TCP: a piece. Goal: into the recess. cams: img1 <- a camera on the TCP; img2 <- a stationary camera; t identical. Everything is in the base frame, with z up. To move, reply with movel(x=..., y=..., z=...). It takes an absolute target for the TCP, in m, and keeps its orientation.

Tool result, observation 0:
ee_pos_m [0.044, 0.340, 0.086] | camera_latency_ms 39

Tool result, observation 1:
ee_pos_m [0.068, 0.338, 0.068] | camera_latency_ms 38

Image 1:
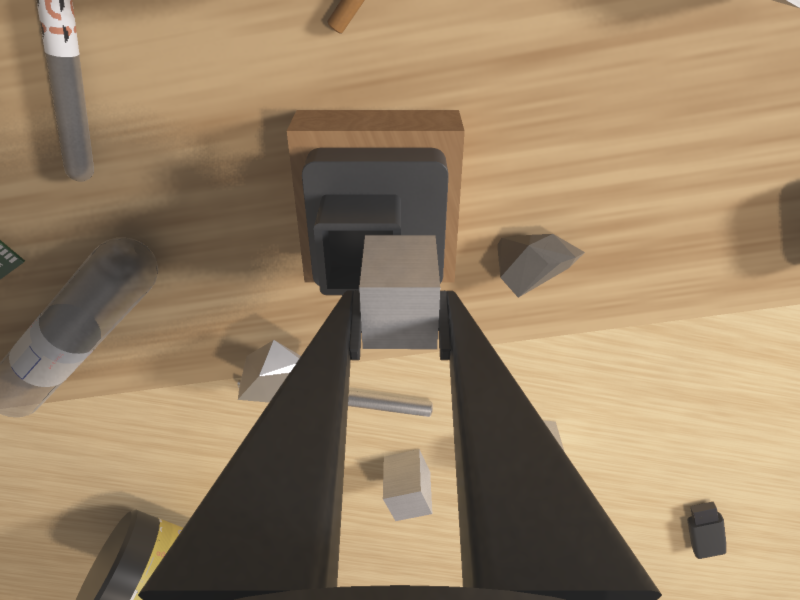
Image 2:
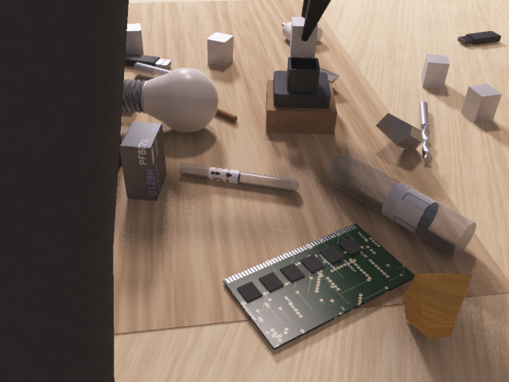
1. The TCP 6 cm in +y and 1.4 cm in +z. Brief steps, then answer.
Now at [0.068, 0.338, 0.068]
Move by [0.000, 0.060, 0.014]
x: 0.068 + 0.000 = 0.068
y: 0.338 + 0.060 = 0.398
z: 0.068 + 0.014 = 0.082
Answer: movel(x=0.068, y=0.398, z=0.082)

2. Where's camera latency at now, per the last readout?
38 ms
